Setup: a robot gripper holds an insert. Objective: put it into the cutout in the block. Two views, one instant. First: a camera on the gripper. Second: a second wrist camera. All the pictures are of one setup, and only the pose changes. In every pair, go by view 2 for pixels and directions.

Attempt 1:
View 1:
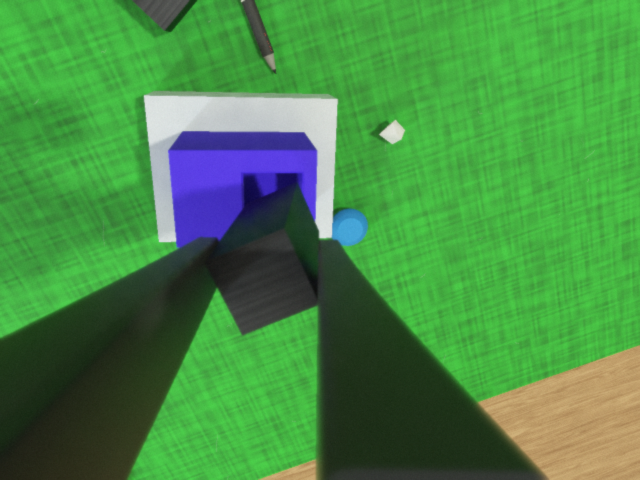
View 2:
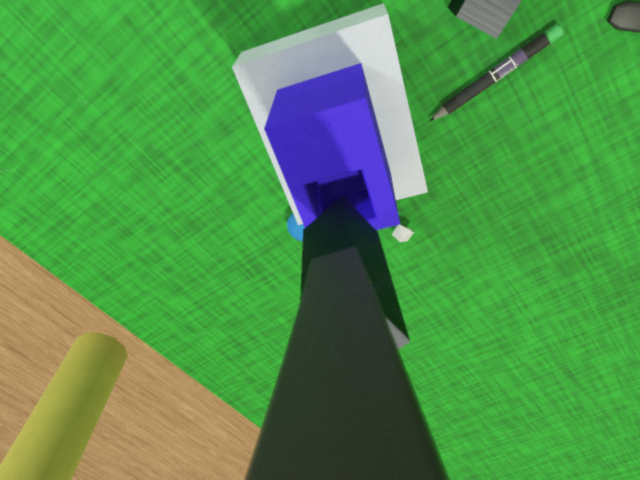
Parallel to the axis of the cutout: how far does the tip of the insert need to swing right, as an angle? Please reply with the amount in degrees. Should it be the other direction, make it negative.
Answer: 3

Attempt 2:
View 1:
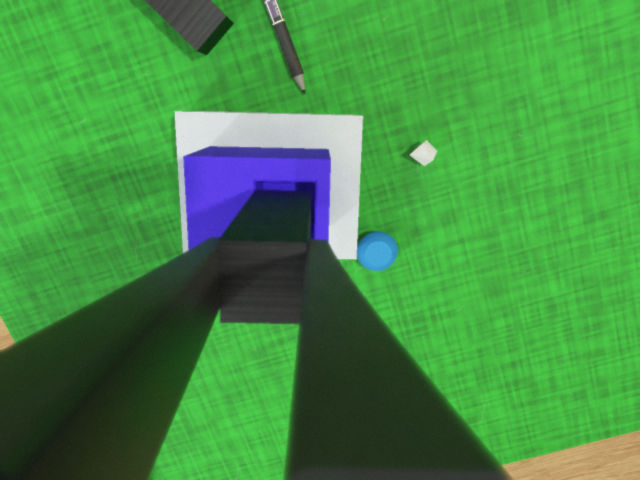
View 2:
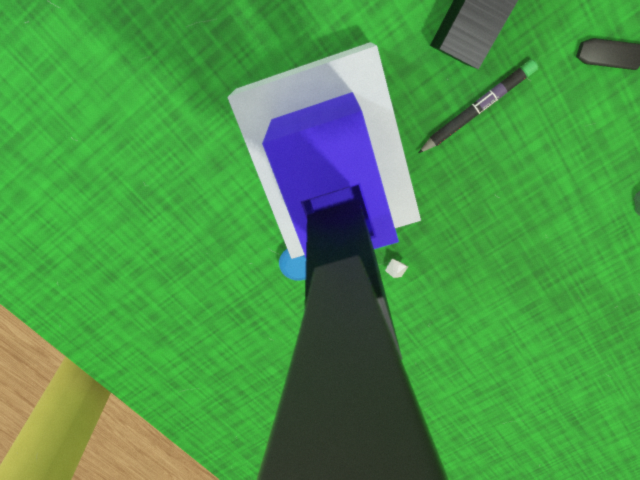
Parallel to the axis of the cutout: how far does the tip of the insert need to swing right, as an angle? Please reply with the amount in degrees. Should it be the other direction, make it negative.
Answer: 0

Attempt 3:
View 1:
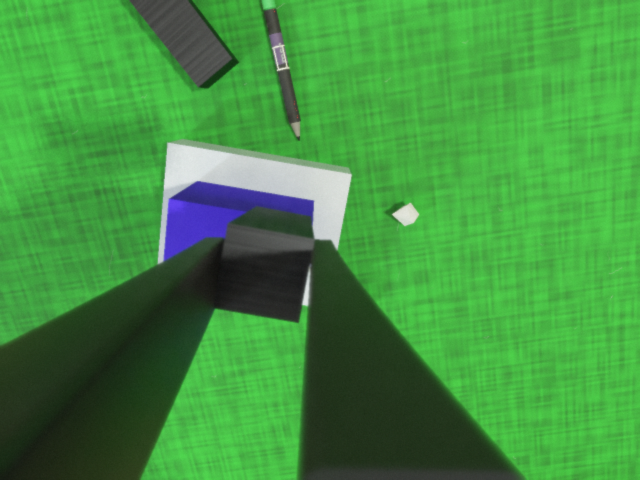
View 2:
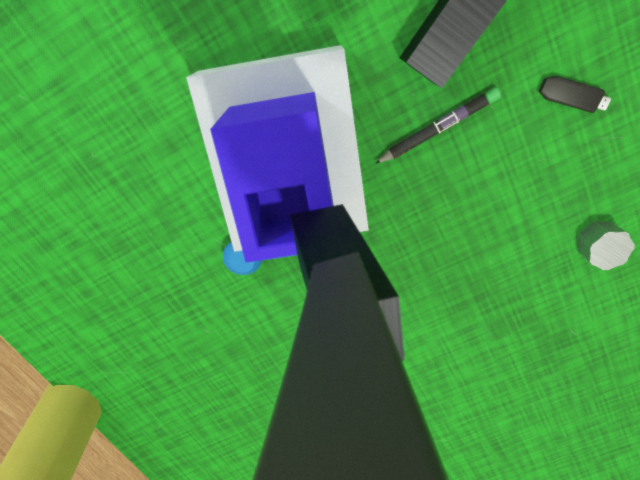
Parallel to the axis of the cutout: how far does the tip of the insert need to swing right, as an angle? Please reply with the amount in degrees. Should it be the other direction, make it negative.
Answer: 9
